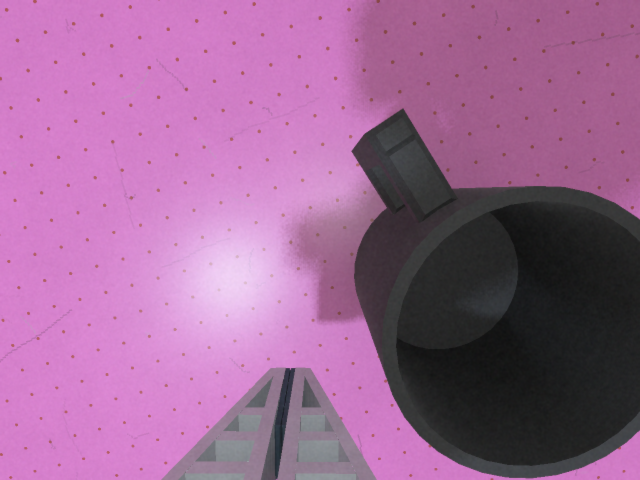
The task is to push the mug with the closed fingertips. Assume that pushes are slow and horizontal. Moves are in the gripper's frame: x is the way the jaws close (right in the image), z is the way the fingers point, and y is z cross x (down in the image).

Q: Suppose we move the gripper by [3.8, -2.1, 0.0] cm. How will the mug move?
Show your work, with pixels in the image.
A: The push goes from [290, 388] to [414, 324].
In the image, it goes mostly right.
The center of mass is at [456, 278]. Projected to the push's height, it's at [478, 292].
The push's line passes through the center of mass.
Pushing right, through the center of mass, slides it with almost no turn.
Answer: It slides along with almost no turn.

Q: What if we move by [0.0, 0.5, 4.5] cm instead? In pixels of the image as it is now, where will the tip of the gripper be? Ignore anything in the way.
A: [298, 345]

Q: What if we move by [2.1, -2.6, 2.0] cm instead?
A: [352, 292]

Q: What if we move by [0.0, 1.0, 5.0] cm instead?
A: [299, 351]

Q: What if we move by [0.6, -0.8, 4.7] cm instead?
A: [313, 316]

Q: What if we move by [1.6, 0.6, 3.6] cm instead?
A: [337, 357]

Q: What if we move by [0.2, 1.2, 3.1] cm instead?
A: [302, 377]

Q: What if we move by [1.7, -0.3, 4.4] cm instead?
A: [338, 329]

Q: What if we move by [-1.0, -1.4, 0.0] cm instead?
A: [257, 346]
